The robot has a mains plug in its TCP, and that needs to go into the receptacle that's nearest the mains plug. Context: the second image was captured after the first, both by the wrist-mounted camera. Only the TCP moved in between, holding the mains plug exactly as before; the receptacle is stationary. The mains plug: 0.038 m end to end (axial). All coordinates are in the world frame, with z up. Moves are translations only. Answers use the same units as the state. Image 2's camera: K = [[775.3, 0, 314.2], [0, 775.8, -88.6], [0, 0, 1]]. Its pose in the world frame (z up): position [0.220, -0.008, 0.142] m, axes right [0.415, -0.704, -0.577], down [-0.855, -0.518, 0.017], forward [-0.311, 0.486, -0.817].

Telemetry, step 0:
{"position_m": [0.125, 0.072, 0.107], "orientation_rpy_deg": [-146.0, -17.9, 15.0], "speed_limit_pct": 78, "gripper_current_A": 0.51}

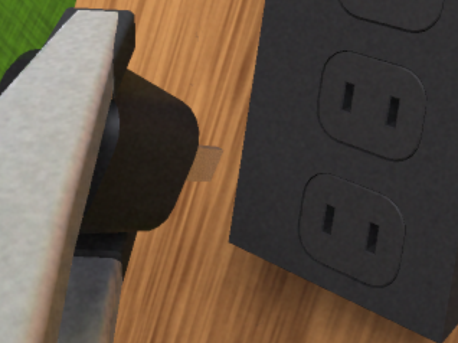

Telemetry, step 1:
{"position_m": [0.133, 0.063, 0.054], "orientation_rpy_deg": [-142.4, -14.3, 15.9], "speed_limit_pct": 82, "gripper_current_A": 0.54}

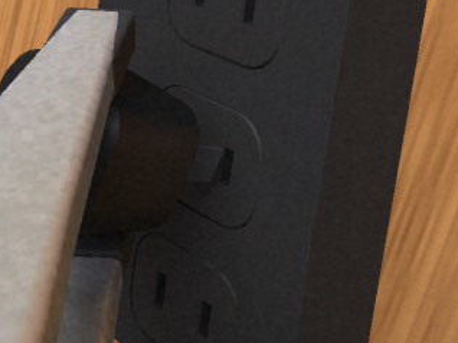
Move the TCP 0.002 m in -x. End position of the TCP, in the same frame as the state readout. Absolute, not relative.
[0.131, 0.063, 0.054]
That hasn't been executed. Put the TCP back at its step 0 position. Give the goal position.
[0.125, 0.072, 0.107]
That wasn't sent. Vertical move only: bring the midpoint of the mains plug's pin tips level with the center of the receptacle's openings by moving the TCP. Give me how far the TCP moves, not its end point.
[0.000, 0.000, -0.003]
